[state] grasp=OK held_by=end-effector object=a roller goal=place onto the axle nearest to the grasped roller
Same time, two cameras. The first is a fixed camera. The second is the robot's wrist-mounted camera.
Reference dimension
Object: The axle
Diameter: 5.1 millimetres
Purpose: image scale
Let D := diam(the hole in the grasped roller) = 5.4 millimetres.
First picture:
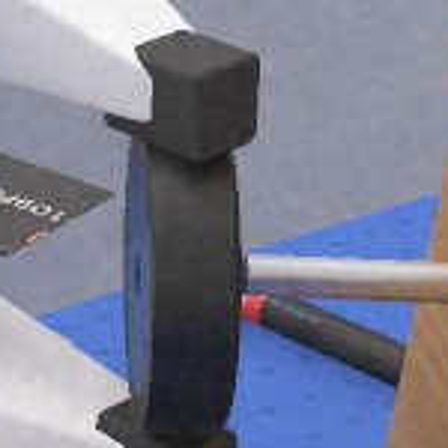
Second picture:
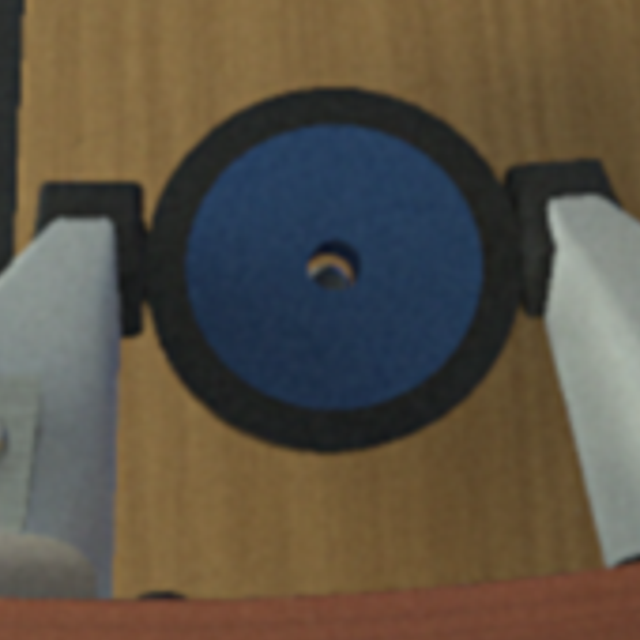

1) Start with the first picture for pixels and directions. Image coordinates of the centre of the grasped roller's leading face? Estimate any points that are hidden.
x=220, y=274
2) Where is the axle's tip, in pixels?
x=239, y=274
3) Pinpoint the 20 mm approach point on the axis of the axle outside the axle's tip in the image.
x=76, y=266
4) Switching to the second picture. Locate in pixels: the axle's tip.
x=327, y=285
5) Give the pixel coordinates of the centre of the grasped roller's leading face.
x=327, y=280
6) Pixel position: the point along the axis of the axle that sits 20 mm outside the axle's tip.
x=322, y=243
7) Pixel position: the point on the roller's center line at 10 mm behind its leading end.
x=335, y=265
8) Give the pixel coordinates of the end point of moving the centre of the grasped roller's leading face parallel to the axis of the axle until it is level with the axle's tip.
x=328, y=284
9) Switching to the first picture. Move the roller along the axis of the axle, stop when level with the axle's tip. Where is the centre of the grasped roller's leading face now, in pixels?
x=239, y=275
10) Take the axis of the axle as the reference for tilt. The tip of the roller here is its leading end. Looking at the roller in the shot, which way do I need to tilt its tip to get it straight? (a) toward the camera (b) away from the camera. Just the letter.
b
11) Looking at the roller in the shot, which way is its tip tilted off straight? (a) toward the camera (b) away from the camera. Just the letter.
a
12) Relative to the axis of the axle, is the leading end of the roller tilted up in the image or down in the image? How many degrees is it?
Up, 4°
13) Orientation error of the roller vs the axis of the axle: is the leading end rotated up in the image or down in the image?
Up
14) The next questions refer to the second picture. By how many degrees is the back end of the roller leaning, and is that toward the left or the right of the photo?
6°, toward the right.
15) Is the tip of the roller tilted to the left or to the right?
The tip is tilted to the left.
